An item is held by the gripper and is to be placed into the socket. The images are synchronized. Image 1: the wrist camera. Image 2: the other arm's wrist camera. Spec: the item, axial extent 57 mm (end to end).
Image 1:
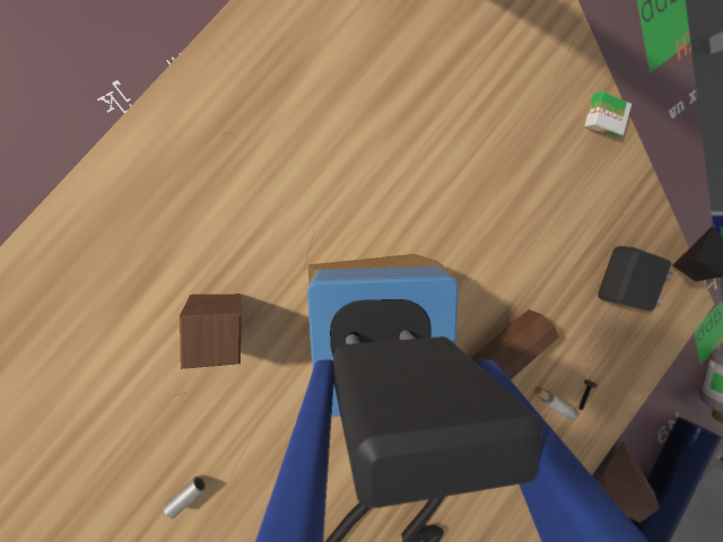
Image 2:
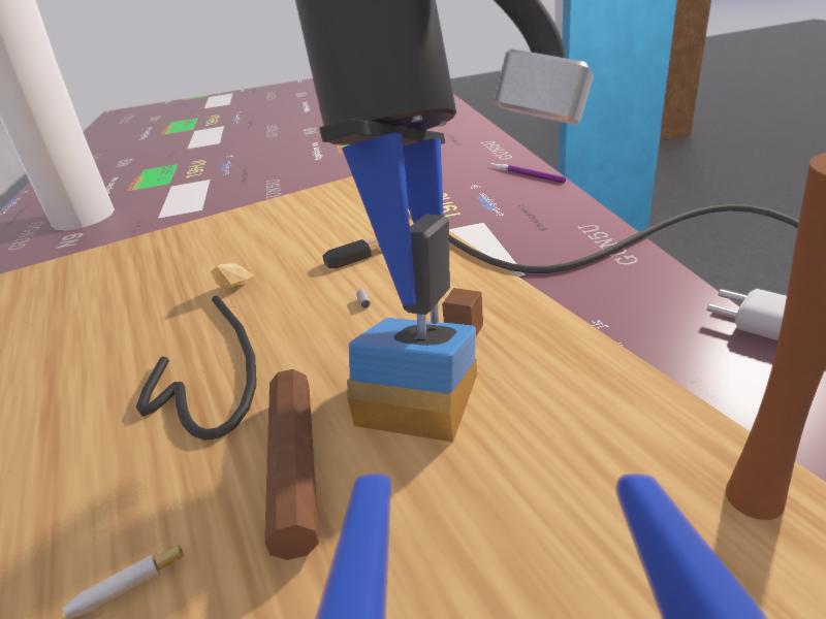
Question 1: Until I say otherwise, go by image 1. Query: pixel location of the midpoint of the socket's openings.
(380, 338)

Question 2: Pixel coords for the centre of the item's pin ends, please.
(378, 337)

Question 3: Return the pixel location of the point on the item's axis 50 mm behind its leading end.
(442, 443)

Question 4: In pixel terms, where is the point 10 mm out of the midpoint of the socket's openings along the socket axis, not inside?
(383, 351)

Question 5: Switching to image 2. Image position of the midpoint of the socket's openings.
(425, 334)

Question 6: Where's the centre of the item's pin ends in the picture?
(428, 330)

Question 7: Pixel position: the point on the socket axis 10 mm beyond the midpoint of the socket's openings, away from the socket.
(425, 315)

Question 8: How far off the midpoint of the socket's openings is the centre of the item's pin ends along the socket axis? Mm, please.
2.1 mm

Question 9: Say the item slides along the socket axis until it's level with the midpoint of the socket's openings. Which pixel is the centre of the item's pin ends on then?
(428, 334)

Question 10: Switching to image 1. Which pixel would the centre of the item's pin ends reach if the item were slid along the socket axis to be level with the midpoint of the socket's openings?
(378, 334)

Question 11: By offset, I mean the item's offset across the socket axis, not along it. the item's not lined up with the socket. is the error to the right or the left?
to the left

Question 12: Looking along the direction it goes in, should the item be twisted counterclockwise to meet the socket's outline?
Yes.

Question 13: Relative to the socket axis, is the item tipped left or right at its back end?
right

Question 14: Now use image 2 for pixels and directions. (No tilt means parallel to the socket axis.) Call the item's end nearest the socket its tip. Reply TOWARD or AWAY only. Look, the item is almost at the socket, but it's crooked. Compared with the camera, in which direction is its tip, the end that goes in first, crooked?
AWAY

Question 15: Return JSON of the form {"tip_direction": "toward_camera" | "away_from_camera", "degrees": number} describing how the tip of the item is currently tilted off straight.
{"tip_direction": "away_from_camera", "degrees": 10}
